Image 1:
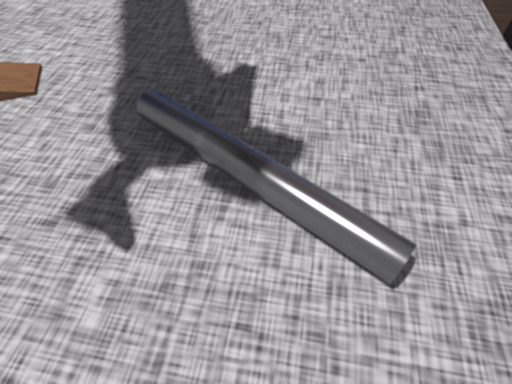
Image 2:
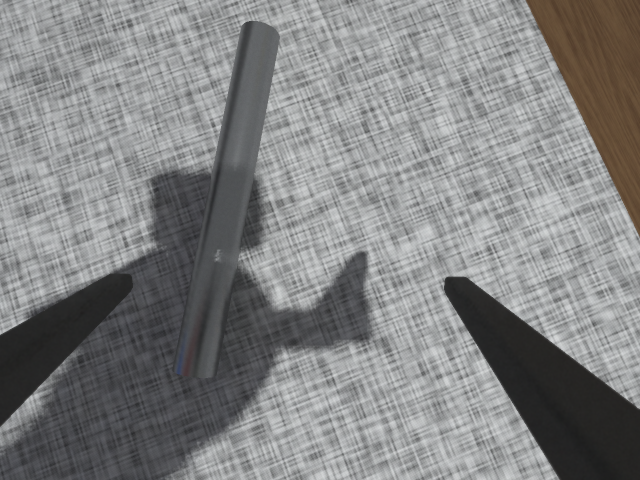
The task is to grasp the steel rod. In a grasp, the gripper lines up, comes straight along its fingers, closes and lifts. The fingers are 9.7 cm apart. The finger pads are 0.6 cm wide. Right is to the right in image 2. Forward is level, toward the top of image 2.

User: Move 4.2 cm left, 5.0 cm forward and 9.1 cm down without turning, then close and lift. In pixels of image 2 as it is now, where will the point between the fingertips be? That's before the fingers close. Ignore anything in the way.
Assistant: (224, 195)

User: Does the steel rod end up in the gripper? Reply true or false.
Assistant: true

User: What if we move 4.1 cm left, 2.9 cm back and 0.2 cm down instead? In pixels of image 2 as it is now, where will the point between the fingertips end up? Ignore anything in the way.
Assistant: (153, 376)

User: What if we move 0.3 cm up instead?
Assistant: (287, 282)

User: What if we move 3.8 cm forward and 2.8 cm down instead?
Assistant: (294, 186)

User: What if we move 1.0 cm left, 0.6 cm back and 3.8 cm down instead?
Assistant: (269, 300)

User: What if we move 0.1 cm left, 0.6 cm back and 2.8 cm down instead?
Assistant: (291, 301)

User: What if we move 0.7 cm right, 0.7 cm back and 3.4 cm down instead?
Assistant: (313, 302)
